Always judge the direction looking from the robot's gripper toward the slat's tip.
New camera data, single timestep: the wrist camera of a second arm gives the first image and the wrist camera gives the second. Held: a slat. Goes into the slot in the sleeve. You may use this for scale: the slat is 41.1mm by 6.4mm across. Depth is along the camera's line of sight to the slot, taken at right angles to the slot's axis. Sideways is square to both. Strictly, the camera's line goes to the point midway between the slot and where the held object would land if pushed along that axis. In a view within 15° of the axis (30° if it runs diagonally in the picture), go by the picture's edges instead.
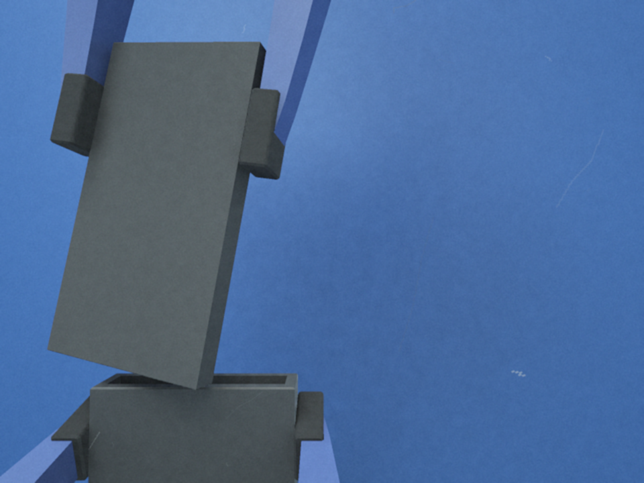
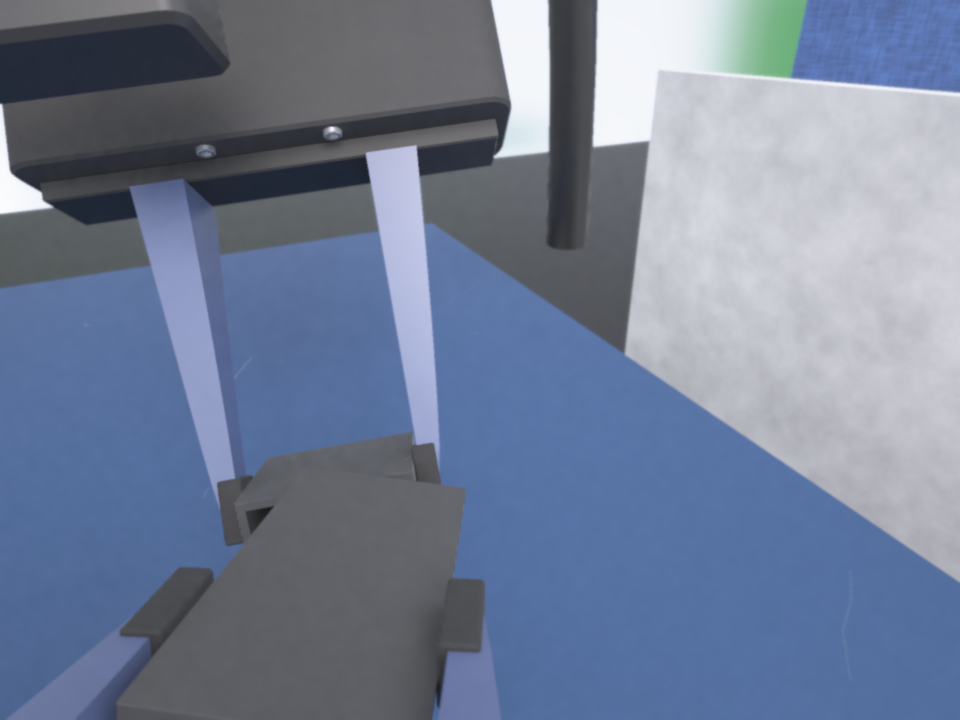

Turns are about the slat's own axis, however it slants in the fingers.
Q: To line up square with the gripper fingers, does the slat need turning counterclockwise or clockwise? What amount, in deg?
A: 6° counterclockwise
